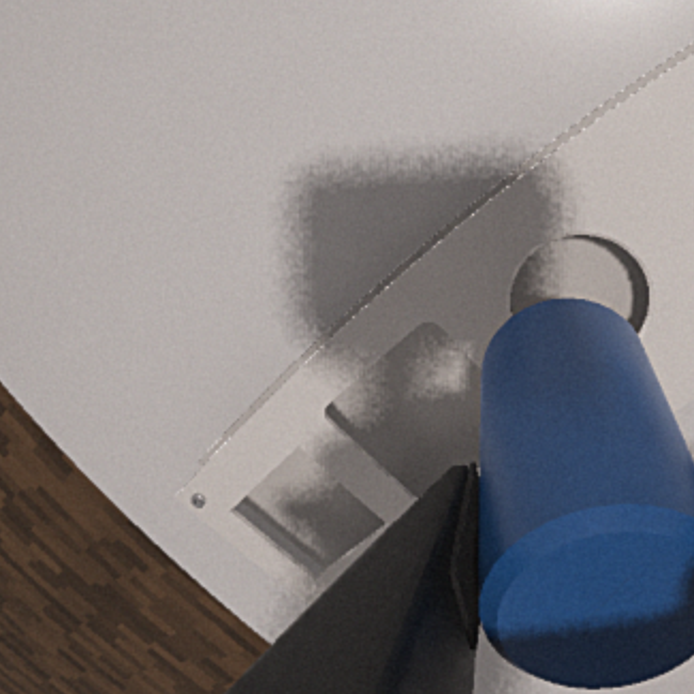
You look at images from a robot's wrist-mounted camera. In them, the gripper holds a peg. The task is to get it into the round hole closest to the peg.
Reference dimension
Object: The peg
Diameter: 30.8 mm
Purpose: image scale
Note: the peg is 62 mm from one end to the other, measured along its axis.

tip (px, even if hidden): (563, 370)
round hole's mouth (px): (580, 303)
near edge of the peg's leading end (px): (553, 305)
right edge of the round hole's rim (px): (650, 294)
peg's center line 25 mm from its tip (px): (578, 444)
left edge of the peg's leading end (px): (493, 383)
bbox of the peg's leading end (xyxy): [492, 304, 634, 431]
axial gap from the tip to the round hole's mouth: 27.2 mm
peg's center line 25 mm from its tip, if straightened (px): (571, 440)
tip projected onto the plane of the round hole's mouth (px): (558, 318)

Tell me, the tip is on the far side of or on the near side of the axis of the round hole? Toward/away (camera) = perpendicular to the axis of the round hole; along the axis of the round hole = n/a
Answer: far side

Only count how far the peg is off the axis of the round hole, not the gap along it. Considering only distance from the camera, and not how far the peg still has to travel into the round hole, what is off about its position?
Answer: It is too far from the camera

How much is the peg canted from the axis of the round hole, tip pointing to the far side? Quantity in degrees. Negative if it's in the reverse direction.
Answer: -2

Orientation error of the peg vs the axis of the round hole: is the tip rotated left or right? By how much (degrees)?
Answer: left, 2°

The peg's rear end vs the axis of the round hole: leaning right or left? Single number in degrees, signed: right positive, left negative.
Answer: +2
